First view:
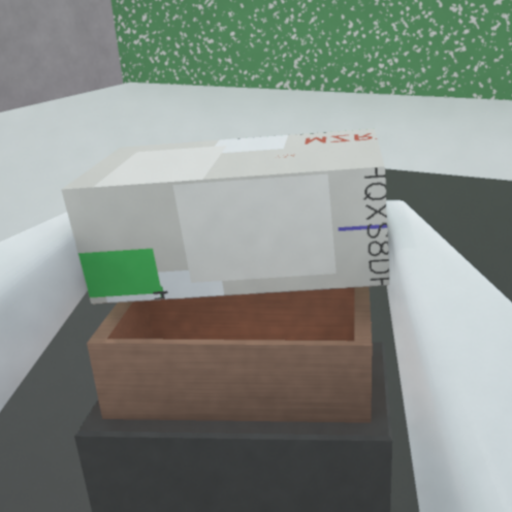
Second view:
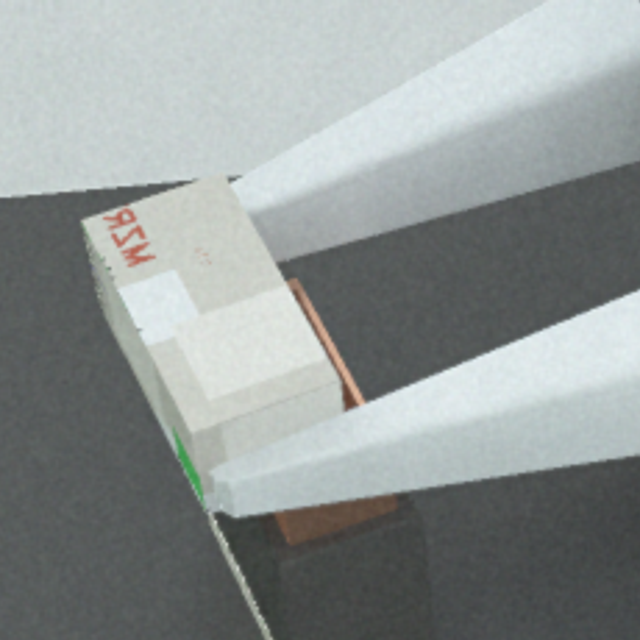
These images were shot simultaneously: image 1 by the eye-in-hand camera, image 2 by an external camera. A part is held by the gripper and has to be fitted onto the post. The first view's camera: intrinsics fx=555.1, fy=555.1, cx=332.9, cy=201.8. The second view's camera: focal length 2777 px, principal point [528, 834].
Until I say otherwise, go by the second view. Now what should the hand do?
Swing the part's back end 3 degrees away from the camera, pivoting on its lower end. Shift the part 12.0 mm right and 2.6 mm away from the camera. Then slide it straight on.
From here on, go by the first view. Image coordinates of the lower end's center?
[250, 261]
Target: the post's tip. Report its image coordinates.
[240, 310]
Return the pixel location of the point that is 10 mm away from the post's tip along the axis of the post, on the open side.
[235, 262]
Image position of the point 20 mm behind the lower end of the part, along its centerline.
[237, 167]
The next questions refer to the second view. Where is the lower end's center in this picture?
[222, 383]
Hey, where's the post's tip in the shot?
[288, 378]
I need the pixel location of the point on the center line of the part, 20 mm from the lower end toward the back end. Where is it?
[209, 307]
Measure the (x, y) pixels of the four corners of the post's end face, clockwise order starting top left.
[191, 311], [296, 277], [390, 448], [279, 485]
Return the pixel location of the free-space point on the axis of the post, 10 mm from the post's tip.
[282, 339]
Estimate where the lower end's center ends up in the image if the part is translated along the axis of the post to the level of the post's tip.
[225, 399]
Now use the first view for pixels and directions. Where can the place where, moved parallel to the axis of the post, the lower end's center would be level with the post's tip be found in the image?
[251, 278]
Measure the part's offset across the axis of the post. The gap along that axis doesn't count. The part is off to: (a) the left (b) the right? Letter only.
b
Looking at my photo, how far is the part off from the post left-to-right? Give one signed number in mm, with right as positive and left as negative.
+2.8 mm
